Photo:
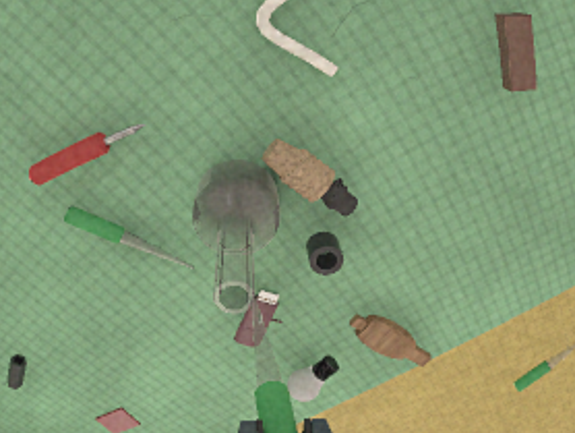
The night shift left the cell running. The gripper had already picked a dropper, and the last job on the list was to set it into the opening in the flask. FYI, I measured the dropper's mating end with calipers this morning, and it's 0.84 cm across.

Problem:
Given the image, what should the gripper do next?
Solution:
Tilt the dropper's rear end 6° left, pivoting on its tip. Shift the dropper 7.4 mm left and 2.4 mm away from the camera. Then slide it straight in.
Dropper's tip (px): (253, 297)
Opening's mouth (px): (233, 297)
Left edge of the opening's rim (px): (218, 298)
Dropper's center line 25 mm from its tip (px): (261, 342)
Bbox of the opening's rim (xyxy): [218, 285, 249, 309]
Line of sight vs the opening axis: 37°
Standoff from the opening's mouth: 3.2 mm
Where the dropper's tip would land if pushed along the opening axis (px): (253, 292)
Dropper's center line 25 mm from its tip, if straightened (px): (254, 342)
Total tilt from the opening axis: 6°
